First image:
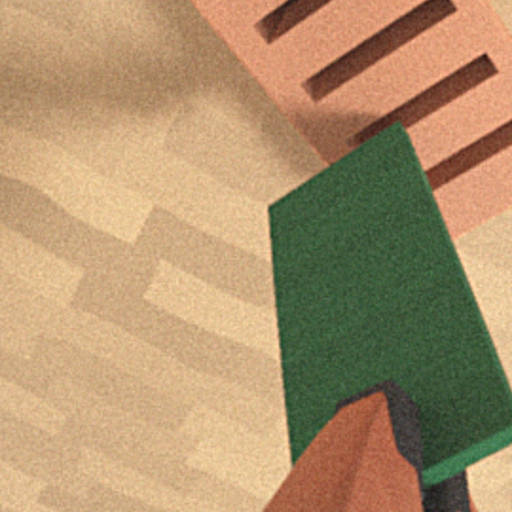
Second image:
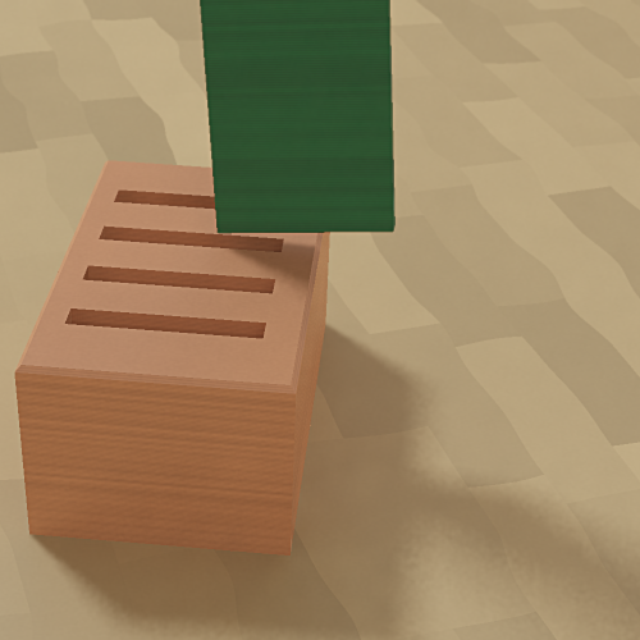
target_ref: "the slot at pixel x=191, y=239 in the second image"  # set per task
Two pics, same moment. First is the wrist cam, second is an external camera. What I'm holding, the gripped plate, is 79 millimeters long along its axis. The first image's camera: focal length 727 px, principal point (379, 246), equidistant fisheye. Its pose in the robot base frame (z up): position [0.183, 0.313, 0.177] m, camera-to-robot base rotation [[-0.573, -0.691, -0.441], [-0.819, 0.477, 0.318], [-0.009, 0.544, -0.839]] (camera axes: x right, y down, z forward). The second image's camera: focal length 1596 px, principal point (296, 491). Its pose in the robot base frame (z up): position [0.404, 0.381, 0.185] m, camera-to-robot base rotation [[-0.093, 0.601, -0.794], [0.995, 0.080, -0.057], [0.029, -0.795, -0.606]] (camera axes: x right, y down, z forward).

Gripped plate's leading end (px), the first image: (336, 170)
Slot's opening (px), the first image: (420, 106)
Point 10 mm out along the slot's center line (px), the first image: (422, 125)
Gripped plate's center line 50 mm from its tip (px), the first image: (374, 335)
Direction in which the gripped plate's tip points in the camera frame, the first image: [-0.17, -0.61, 0.78]
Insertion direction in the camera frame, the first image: [0.01, -0.54, 0.84]
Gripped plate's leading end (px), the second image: (306, 229)
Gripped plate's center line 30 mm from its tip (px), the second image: (298, 71)
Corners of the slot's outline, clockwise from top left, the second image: (104, 226), (284, 238), (281, 252), (98, 239)
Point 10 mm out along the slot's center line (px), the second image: (191, 192)
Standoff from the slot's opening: 3.4 mm
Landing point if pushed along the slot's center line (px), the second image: (305, 245)
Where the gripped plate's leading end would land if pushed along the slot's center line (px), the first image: (337, 163)

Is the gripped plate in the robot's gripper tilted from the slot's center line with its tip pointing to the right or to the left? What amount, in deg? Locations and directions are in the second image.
Right, 4°

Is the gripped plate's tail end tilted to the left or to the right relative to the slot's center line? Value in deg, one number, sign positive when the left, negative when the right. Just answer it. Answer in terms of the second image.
4

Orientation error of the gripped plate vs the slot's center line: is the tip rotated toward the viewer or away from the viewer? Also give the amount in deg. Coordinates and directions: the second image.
Toward, 10°

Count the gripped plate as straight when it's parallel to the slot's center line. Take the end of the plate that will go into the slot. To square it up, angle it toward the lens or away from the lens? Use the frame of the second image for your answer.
Away from the lens

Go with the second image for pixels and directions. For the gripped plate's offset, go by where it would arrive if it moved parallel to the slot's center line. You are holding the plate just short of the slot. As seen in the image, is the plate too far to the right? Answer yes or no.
Yes

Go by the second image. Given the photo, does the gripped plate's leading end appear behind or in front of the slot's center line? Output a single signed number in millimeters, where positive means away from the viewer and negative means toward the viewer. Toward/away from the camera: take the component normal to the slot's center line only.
-1.7

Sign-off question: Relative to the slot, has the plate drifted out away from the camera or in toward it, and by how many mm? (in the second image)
In toward the camera, 1.7 mm

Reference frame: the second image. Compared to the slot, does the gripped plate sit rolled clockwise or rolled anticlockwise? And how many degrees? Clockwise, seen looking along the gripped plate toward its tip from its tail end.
Clockwise, 2°

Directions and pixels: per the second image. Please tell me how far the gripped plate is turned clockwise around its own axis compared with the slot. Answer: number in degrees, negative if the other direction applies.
2

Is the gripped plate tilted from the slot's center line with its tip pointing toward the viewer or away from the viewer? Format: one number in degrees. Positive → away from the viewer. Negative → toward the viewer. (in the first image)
-5

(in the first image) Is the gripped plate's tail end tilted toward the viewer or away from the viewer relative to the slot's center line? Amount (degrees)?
Away, 5°
